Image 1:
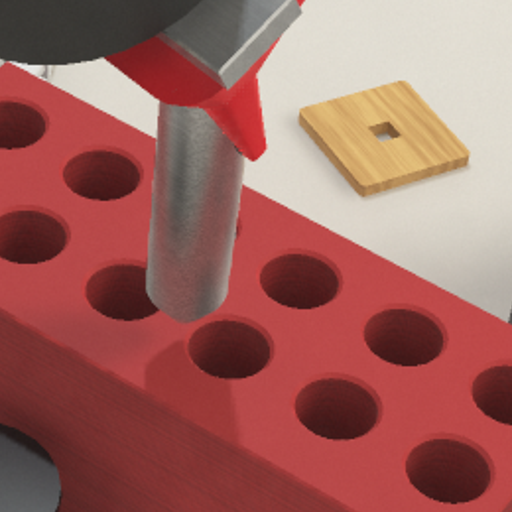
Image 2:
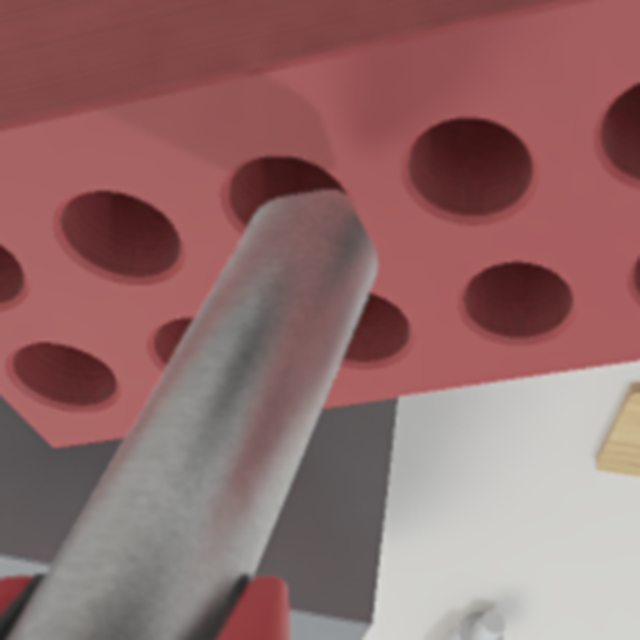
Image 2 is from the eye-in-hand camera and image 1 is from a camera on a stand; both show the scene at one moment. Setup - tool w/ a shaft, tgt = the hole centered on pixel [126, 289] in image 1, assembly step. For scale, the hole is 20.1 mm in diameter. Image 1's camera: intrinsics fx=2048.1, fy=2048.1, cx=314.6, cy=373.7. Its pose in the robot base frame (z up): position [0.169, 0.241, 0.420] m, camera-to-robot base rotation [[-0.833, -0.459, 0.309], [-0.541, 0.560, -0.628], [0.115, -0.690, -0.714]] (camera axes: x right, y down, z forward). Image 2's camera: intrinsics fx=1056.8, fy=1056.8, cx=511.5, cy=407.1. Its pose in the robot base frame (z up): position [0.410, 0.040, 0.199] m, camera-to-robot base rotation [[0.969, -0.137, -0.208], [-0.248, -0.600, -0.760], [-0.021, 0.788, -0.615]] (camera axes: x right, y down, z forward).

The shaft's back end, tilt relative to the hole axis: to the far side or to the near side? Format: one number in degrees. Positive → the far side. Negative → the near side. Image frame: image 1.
-11
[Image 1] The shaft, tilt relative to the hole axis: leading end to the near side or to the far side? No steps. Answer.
far side
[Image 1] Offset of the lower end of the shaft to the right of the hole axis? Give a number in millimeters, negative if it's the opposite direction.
14.5
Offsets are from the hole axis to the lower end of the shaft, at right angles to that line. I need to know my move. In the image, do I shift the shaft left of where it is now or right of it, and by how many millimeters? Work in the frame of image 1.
Left of it, 14.5 mm
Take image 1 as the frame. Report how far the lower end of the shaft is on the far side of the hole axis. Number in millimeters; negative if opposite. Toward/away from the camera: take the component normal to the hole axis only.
-14.8
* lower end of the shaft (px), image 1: (183, 312)
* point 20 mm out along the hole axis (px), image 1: (130, 229)
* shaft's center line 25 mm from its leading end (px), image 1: (190, 250)
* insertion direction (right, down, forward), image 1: [-0.11, 0.69, 0.71]
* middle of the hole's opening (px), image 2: (470, 173)
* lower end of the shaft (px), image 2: (334, 207)
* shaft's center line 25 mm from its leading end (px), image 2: (284, 309)
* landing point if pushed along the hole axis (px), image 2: (340, 174)
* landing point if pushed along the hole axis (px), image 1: (181, 336)
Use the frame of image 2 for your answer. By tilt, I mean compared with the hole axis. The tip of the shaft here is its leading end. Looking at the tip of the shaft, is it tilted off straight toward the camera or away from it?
Away
